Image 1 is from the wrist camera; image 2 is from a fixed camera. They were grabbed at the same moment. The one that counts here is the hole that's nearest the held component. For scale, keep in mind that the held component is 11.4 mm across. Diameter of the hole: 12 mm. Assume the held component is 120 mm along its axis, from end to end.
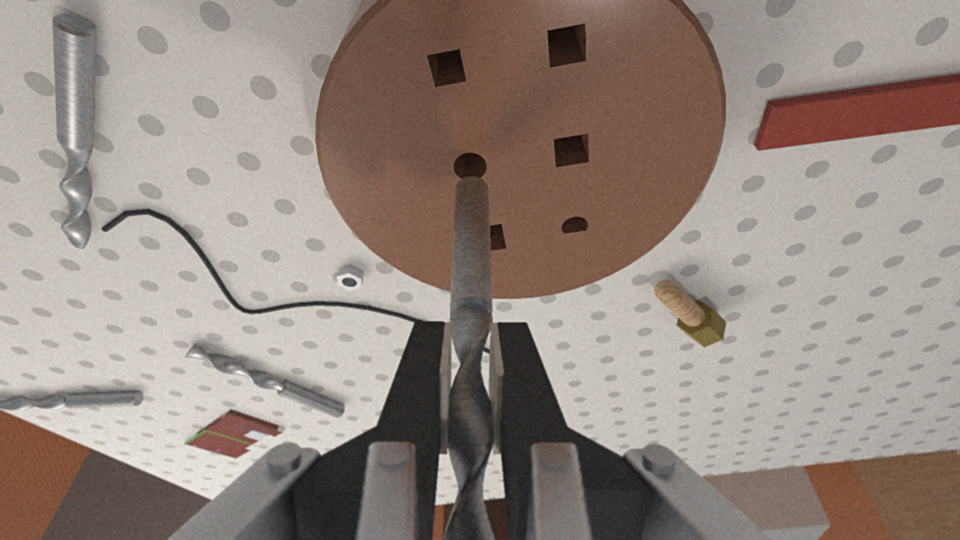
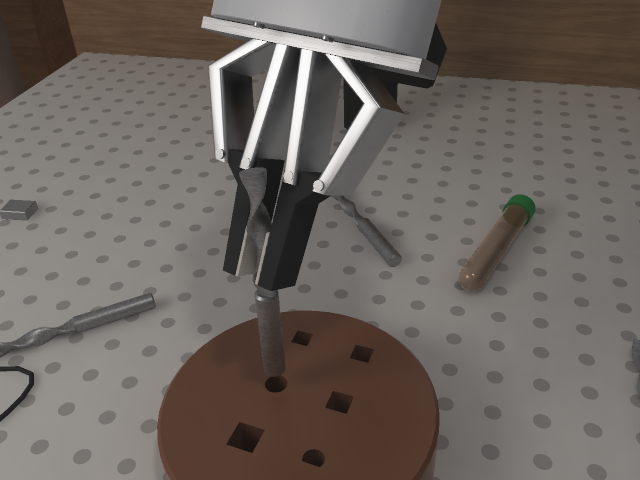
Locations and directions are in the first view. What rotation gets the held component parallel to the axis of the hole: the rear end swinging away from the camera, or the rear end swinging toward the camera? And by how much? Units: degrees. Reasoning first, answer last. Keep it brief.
If it were straight, the held component would be seen about 37° from end-on
It's seen about 37° from end-on
Its rear end leans 37 - 37 = 0°
So: 0 degrees

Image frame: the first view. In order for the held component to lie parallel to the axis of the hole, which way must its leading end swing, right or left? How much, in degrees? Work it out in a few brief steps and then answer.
Leading end at (471, 188)
50 mm back along its center line: (471, 302)
If it were straight, that would be at (471, 302)
The difference has a component of 0.0 px right
At about 3.72 px/mm, that's 0.0 / 3.72 = 0.0 mm
Its rear end leans asin(0.0 / 50) = 0° that way
So: 0 degrees
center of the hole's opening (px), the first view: (470, 167)
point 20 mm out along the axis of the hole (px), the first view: (469, 202)
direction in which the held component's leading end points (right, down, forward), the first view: [-0.01, -0.73, 0.68]
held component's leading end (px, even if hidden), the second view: (274, 369)
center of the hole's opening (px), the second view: (276, 383)
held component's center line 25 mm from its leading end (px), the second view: (271, 335)
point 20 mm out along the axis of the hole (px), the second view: (273, 357)
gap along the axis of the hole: 11.7 mm
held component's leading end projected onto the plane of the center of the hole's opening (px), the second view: (276, 384)
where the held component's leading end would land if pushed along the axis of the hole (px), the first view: (471, 168)
